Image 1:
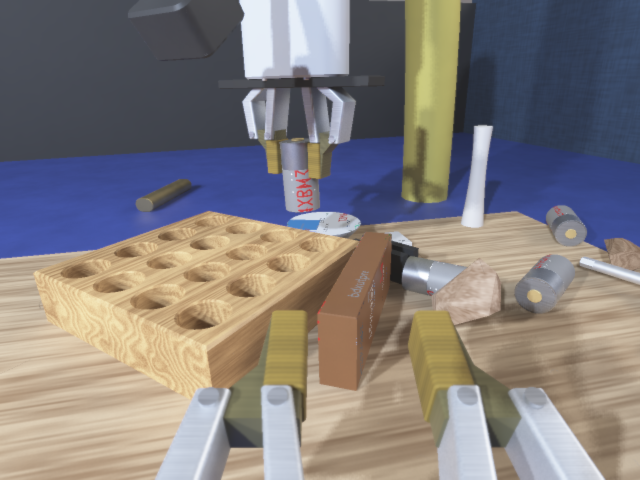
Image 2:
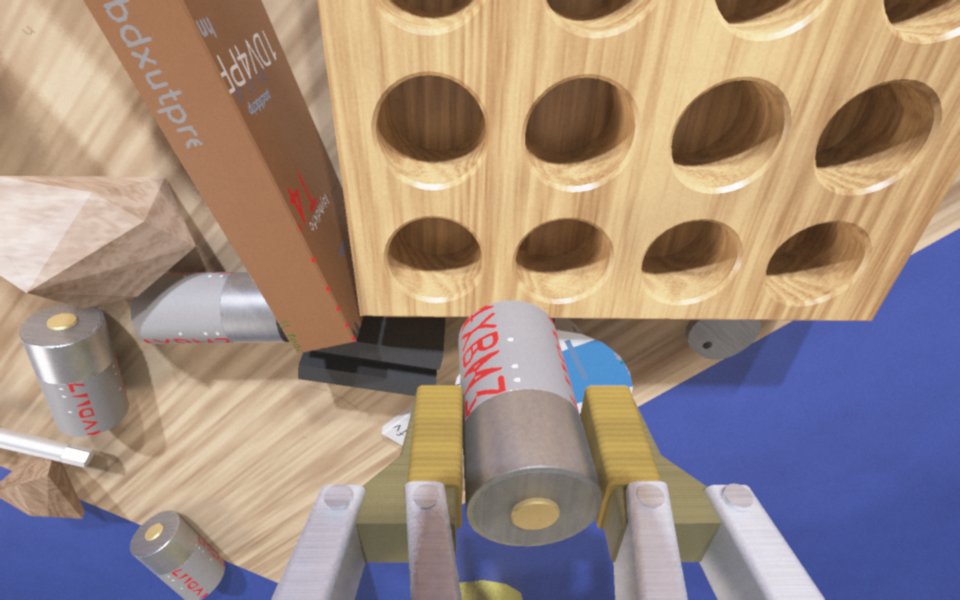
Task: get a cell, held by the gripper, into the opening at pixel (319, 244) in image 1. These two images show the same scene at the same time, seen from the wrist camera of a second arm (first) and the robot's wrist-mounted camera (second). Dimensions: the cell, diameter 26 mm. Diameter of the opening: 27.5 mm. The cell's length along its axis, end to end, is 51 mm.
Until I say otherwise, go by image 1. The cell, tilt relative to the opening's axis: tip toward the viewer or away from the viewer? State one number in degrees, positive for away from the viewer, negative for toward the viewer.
-1

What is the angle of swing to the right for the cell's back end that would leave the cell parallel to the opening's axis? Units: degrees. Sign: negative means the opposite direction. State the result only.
+2

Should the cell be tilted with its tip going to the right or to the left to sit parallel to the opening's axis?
left

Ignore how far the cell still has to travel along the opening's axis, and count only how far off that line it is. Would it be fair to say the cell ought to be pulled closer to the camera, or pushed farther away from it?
pulled

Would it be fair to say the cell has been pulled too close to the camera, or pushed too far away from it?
pushed

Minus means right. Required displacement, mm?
-11 mm

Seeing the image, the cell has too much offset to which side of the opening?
The left
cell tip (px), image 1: (303, 207)
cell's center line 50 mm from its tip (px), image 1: (297, 140)
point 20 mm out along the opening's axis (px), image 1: (318, 218)
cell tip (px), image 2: (507, 338)
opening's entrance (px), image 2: (434, 261)
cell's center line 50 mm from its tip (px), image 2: (534, 510)
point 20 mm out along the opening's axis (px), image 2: (430, 302)
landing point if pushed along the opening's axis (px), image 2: (502, 290)
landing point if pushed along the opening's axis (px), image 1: (304, 235)
